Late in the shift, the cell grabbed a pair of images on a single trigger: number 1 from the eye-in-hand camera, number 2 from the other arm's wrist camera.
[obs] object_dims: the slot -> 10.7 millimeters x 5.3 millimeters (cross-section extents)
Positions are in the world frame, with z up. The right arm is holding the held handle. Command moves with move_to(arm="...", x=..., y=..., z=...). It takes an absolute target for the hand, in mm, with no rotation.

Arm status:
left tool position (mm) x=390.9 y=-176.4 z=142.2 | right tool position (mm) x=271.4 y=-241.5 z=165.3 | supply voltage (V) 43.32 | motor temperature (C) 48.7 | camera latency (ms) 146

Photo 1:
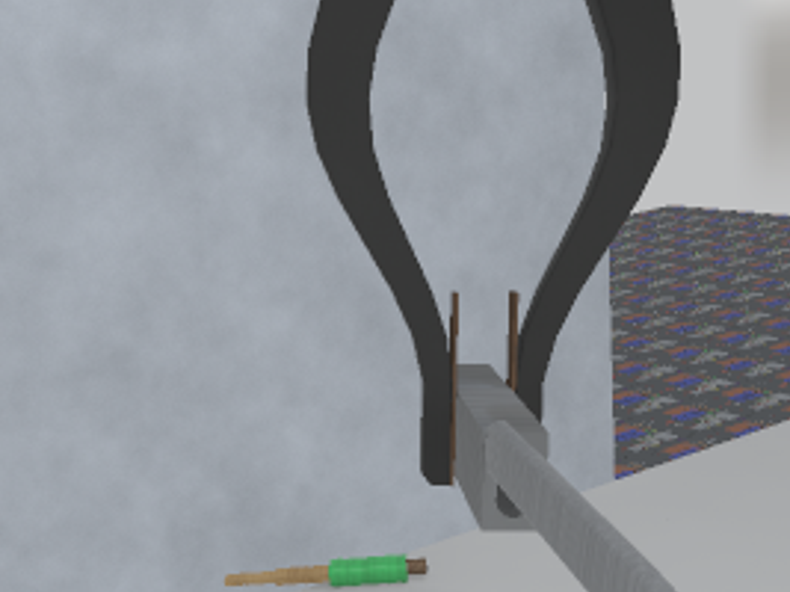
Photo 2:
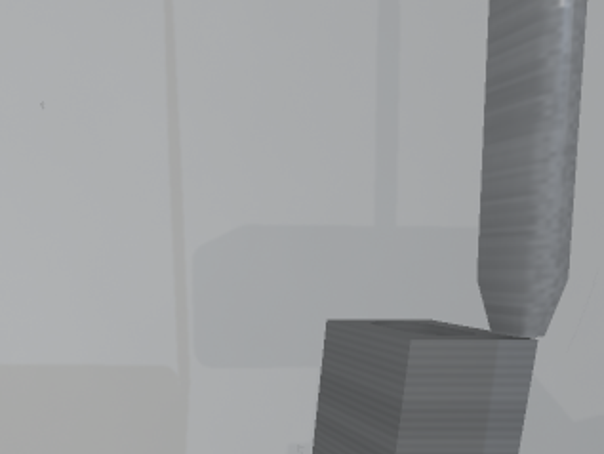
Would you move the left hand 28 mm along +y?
move_to(arm="left", x=390.9, y=-148.4, z=142.2)
